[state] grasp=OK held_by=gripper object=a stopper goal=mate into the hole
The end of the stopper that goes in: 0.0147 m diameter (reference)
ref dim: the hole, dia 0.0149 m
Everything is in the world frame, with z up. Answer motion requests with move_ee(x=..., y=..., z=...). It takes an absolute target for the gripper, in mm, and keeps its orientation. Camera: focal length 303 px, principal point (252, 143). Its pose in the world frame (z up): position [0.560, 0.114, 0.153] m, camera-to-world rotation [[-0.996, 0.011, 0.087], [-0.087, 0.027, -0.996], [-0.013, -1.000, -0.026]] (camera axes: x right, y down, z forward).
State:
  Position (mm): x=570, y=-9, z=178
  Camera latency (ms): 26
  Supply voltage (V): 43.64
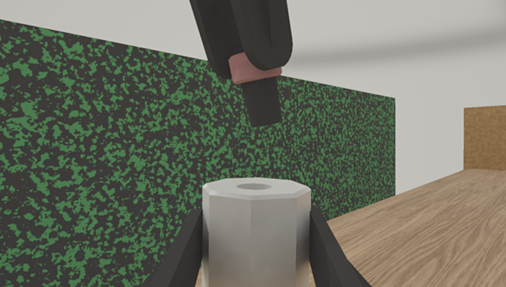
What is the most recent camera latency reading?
26 ms
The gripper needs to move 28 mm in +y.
move_ee(x=570, y=19, z=178)
